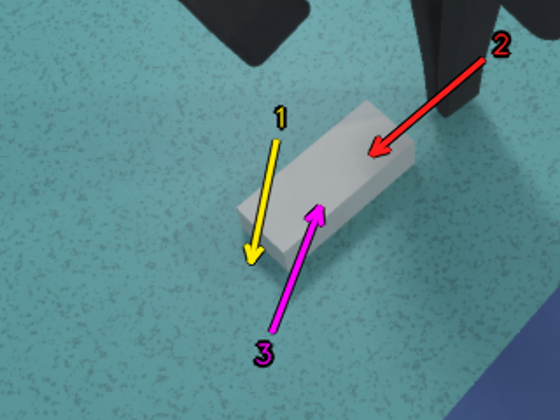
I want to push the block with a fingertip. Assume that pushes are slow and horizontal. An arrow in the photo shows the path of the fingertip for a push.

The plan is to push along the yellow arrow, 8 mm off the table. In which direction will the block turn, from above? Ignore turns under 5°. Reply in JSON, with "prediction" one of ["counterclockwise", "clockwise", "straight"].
{"prediction": "counterclockwise"}
